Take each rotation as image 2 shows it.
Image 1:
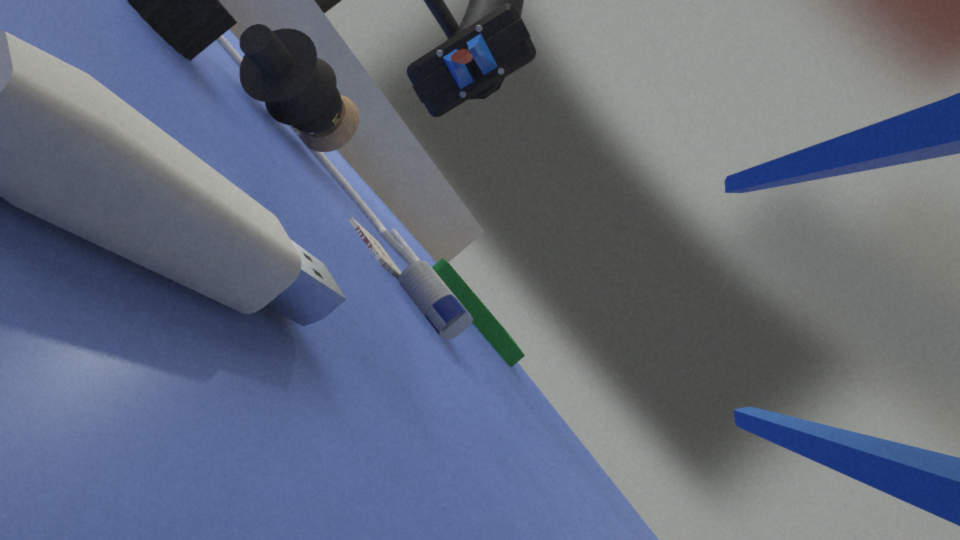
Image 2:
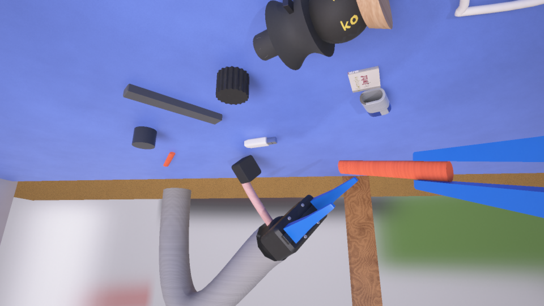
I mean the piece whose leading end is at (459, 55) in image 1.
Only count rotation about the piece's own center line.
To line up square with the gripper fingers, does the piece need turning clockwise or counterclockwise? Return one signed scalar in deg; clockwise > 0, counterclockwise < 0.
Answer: 7
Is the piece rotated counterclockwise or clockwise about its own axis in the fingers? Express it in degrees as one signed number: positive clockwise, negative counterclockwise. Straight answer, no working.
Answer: -7
